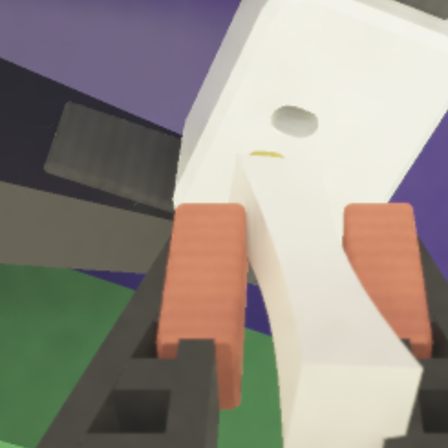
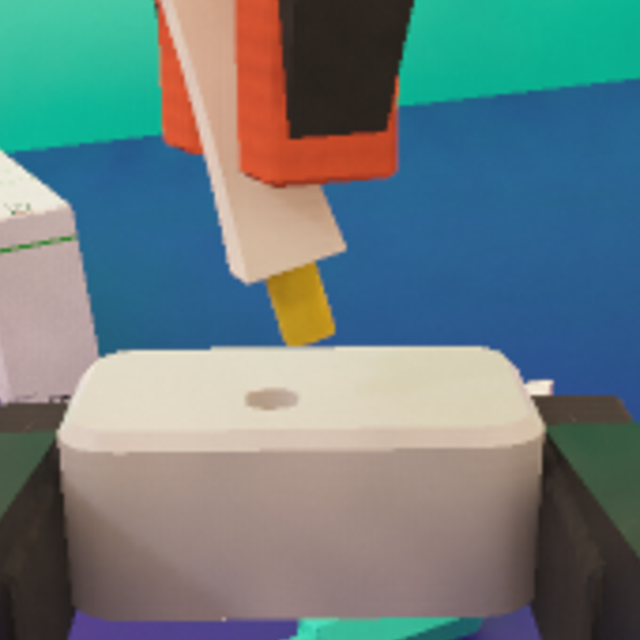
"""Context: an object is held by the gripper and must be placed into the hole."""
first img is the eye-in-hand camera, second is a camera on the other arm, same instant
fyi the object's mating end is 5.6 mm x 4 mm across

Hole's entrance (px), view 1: (294, 122)
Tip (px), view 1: (264, 166)
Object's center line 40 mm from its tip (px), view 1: (342, 380)
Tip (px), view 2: (310, 336)
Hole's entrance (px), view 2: (272, 398)
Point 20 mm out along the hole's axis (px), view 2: (266, 151)
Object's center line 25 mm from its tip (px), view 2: (211, 19)
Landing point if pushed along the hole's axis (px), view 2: (310, 406)
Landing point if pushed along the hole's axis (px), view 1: (265, 135)
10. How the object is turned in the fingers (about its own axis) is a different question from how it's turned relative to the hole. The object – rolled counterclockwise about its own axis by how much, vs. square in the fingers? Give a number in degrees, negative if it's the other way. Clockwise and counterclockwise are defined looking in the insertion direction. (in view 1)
-11
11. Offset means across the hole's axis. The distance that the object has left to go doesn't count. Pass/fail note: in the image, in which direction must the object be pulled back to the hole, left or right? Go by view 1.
Right
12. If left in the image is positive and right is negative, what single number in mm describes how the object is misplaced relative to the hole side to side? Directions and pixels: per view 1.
+4 mm
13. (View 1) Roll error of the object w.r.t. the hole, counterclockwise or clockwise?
Counterclockwise
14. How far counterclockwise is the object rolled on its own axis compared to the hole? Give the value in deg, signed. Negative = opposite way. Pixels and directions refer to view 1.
12
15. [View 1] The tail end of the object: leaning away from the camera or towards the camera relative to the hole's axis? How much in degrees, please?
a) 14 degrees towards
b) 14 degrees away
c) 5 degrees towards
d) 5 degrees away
a
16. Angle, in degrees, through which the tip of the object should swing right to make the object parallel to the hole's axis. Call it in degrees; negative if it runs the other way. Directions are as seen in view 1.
10
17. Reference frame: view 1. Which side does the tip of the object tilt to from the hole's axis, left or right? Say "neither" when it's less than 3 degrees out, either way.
Left
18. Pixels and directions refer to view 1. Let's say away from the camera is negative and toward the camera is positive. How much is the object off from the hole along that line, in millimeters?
-2 mm
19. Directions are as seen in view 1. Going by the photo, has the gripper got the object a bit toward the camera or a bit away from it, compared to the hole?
A bit away from the camera, 2 mm.
